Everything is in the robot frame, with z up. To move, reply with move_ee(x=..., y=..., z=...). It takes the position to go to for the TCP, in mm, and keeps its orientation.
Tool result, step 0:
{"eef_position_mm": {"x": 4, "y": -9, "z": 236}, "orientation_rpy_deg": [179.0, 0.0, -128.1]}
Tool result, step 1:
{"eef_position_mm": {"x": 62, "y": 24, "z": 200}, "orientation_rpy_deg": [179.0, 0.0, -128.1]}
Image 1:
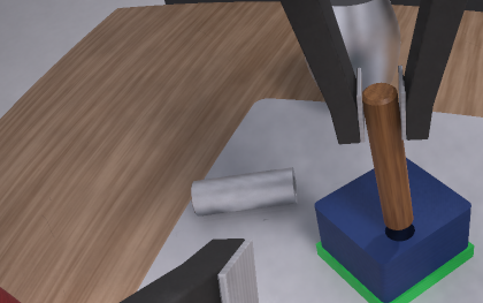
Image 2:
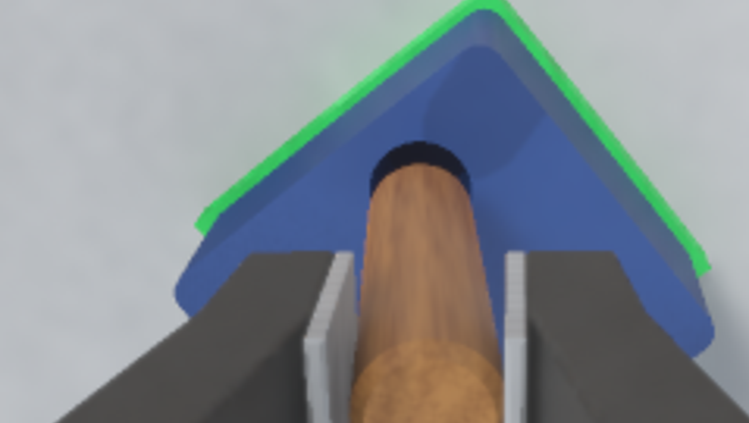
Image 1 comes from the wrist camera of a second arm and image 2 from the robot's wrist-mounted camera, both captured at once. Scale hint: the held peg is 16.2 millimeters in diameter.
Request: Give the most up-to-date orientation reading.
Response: [179.0, 0.0, -128.1]
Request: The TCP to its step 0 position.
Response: move_ee(x=4, y=-9, z=236)
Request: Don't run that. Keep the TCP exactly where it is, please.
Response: move_ee(x=62, y=24, z=200)
